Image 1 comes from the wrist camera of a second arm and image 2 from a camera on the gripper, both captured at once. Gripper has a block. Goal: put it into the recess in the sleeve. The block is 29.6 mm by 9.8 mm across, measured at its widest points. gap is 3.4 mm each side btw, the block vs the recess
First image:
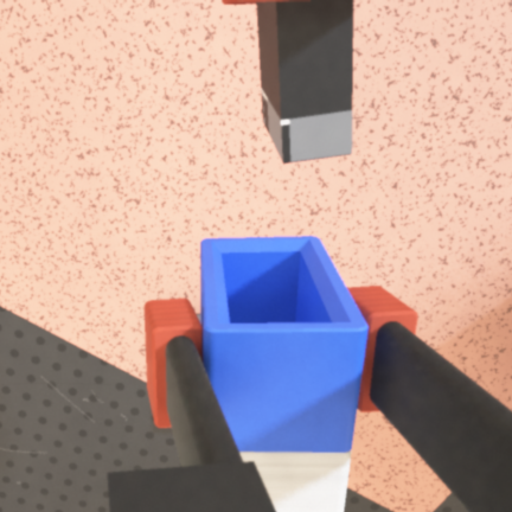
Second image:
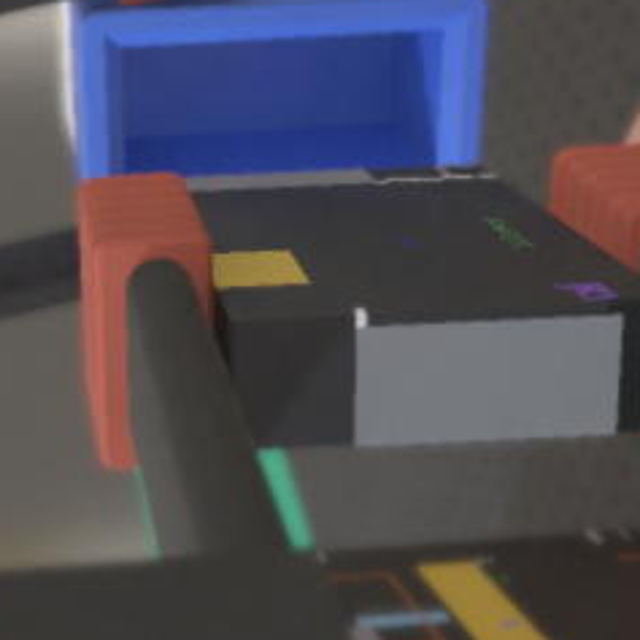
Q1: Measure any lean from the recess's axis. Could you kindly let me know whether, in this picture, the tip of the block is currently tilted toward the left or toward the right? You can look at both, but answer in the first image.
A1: The tip is tilted toward the right.
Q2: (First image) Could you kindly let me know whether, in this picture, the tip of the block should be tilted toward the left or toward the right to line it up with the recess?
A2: The tip should be tilted toward the left.
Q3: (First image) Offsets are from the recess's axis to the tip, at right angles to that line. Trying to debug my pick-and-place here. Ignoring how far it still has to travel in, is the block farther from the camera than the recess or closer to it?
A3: Closer
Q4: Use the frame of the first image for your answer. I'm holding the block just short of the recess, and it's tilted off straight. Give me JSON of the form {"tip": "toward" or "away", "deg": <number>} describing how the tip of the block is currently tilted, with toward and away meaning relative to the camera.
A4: {"tip": "away", "deg": 3}
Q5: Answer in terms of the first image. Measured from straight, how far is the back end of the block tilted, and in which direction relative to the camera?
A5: 3°, toward the camera
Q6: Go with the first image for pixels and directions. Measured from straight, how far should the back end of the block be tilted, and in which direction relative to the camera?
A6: 3°, away from the camera
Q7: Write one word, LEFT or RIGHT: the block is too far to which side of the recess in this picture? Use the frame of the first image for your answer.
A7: RIGHT
